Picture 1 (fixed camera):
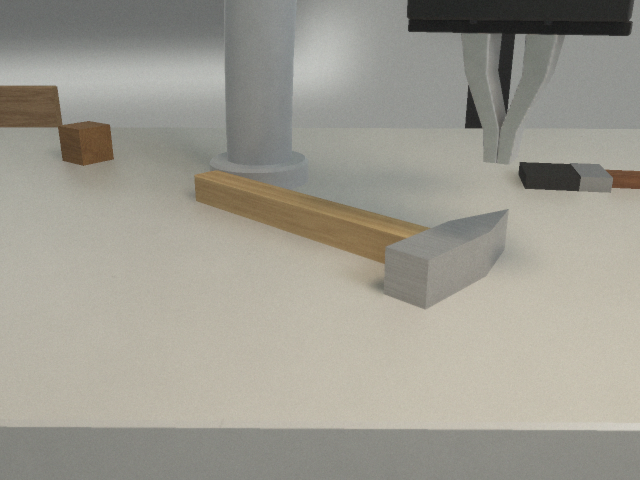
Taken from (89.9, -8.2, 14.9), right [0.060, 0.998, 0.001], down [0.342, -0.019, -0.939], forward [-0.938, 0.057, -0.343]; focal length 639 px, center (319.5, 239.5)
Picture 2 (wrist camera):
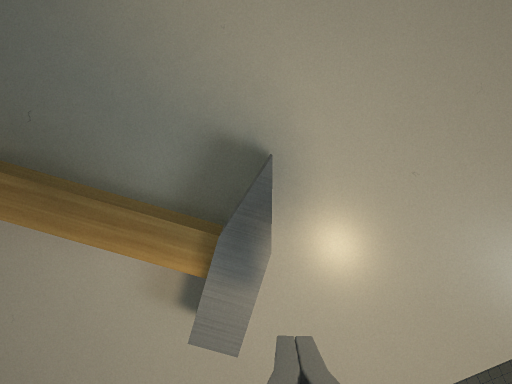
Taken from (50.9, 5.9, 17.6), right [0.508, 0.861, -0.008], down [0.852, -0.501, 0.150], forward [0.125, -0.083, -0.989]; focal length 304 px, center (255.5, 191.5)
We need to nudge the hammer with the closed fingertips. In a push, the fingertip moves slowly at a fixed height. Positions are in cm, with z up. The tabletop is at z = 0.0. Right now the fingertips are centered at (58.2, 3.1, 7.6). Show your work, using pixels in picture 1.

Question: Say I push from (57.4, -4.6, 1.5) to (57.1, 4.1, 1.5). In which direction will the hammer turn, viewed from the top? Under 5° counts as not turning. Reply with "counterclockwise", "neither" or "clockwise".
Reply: Center of mass: (429, 250)
Path: (349, 265) to (501, 260)
Looking along the push, its line passes 2.3 cm right of the center of mass.
Pushing on the right turns it counterclockwise.
Answer: counterclockwise
